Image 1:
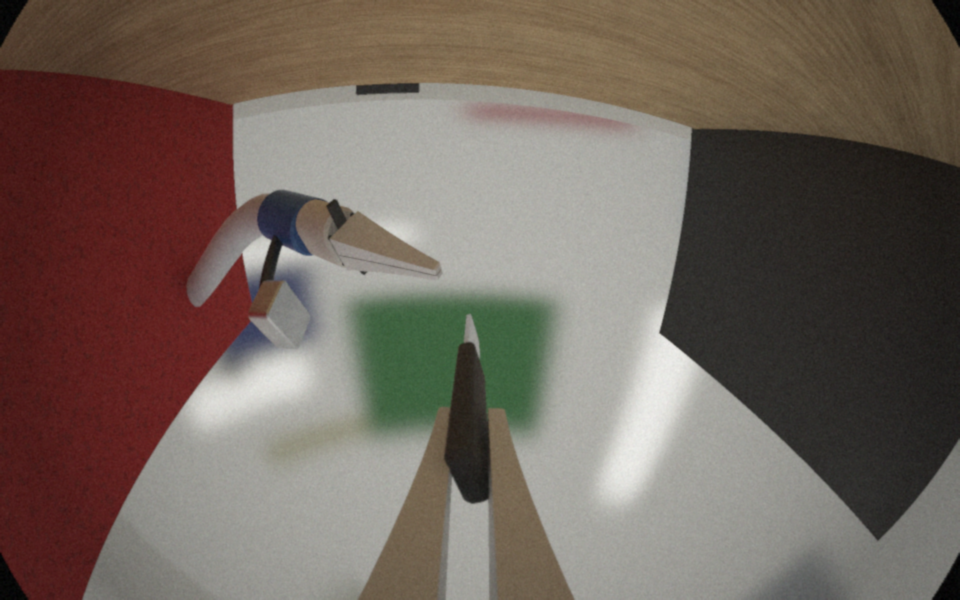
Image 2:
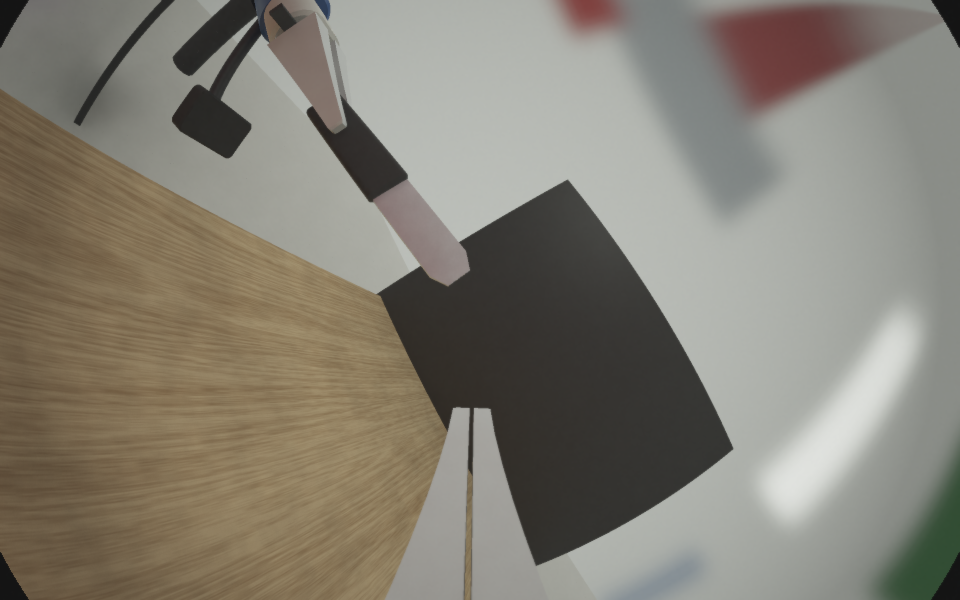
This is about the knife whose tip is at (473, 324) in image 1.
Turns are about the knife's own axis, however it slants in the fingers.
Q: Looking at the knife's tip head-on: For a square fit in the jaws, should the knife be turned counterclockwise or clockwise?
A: Counterclockwise
